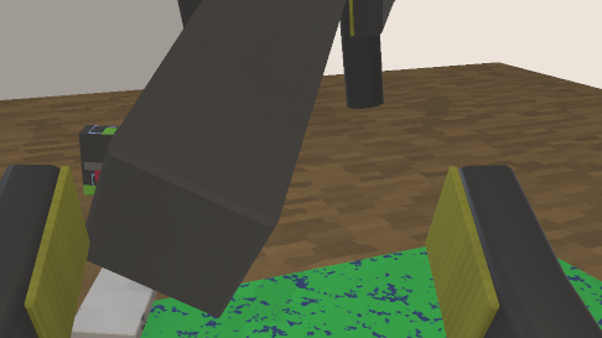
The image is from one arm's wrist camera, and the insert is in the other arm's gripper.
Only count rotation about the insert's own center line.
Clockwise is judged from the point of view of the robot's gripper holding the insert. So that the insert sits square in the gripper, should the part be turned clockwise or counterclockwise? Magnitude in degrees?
clockwise, 29°
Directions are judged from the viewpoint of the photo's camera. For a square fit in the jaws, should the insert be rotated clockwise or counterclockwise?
counterclockwise
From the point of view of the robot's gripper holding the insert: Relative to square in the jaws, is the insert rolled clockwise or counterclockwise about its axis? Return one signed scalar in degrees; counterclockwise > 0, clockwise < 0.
29
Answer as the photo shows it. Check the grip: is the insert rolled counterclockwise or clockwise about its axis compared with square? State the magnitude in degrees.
clockwise, 29°
